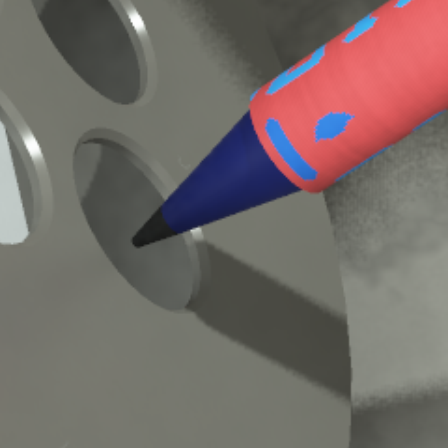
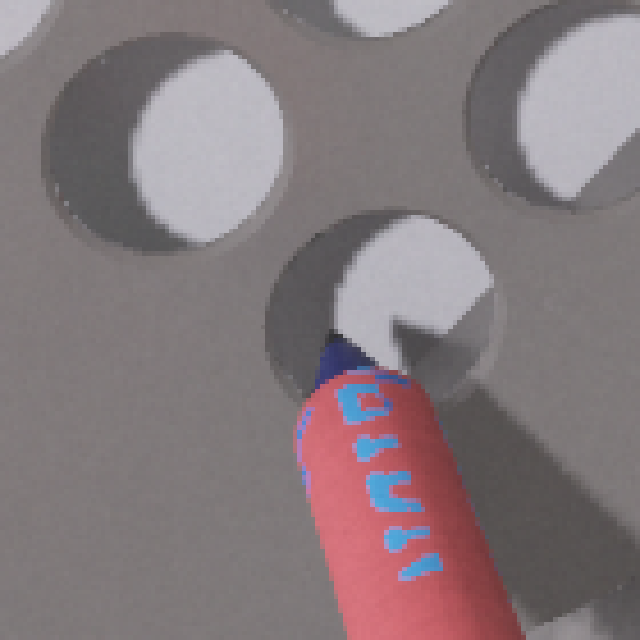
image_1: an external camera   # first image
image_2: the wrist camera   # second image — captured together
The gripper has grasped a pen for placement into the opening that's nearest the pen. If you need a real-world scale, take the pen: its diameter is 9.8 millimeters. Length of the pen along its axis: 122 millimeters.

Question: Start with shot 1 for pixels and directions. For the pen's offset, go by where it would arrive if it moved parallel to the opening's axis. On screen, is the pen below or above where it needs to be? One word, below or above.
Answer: below
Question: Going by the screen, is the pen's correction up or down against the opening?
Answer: The correction is up on the screen.
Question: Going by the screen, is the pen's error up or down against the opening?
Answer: The error is down on the screen.
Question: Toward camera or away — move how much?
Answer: 3.7 mm away from the camera.
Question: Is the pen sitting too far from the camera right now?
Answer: No
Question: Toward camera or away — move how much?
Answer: 3.7 mm away from the camera.
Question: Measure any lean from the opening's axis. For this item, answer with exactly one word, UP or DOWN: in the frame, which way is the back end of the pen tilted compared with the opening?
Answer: UP
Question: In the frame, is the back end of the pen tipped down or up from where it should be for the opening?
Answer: up
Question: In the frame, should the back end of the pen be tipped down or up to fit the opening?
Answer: down
